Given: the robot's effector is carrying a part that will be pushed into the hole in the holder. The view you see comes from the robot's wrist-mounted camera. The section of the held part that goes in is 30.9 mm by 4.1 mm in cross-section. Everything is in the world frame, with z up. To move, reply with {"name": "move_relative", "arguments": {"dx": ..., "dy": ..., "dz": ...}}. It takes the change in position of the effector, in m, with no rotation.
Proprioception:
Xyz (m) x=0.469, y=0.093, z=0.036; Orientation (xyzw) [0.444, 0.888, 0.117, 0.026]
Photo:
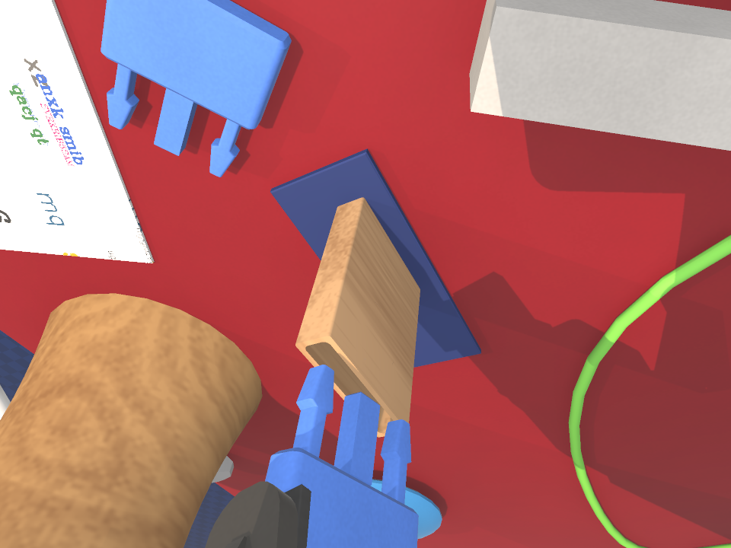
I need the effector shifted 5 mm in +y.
{"name": "move_relative", "arguments": {"dx": 0.000, "dy": 0.005, "dz": 0.000}}
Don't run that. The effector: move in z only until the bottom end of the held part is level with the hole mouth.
{"name": "move_relative", "arguments": {"dx": 0.000, "dy": 0.000, "dz": -0.003}}
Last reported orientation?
[0.444, 0.888, 0.117, 0.026]
